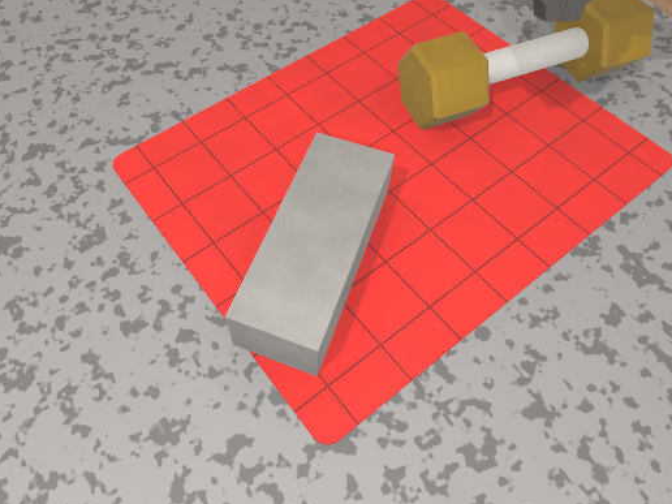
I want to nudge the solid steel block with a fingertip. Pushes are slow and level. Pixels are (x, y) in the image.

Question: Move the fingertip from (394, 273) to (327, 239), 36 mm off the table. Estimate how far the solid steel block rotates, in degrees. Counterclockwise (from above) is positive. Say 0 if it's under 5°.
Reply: 0
